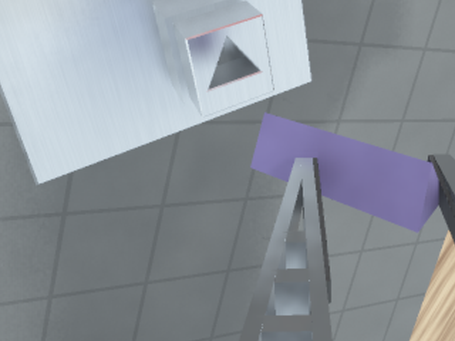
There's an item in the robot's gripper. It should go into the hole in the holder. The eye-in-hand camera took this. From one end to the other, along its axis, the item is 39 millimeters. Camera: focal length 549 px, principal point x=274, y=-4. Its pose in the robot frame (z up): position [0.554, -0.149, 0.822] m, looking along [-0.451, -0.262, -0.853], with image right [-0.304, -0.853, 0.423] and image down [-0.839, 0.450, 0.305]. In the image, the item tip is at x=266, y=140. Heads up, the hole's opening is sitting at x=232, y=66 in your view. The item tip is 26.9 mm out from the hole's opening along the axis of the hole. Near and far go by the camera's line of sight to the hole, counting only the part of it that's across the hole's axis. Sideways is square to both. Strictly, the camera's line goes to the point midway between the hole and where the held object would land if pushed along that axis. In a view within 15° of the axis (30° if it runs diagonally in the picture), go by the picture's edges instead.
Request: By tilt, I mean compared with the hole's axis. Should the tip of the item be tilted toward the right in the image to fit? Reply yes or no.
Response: yes

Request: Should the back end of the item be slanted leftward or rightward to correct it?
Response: It should be slanted leftward.

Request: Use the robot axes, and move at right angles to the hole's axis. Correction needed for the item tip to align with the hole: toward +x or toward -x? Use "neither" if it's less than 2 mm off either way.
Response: +x

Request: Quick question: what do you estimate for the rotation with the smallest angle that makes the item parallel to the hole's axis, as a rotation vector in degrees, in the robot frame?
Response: [-28, 3, 0]

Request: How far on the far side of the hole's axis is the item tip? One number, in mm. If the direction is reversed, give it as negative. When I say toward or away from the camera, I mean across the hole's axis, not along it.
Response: 3.9

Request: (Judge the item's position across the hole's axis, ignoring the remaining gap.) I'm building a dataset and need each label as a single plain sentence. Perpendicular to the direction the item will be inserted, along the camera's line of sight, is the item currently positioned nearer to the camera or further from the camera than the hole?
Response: It is positioned further from the camera.

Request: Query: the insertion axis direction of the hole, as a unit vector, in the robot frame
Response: [0.00, 0.00, -1.00]

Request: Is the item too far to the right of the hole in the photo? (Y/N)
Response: N

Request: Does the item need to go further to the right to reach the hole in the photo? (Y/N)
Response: Y

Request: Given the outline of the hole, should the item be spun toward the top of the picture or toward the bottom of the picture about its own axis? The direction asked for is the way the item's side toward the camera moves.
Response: Down

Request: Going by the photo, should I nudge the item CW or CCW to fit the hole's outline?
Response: Nudge it 8° CCW.

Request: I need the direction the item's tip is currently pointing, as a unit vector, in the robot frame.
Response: [0.05, 0.46, -0.89]

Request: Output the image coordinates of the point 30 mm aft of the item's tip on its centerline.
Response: x=386, y=181

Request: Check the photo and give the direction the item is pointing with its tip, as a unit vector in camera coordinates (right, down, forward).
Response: [-0.78, -0.11, 0.61]

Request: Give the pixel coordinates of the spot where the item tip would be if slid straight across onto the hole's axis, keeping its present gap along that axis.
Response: x=275, y=115

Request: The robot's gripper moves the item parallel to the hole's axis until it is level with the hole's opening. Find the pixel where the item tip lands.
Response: x=225, y=88

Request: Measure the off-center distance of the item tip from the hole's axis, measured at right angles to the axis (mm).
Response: 6.4 mm

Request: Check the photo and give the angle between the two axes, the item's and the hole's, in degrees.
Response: 28 deg
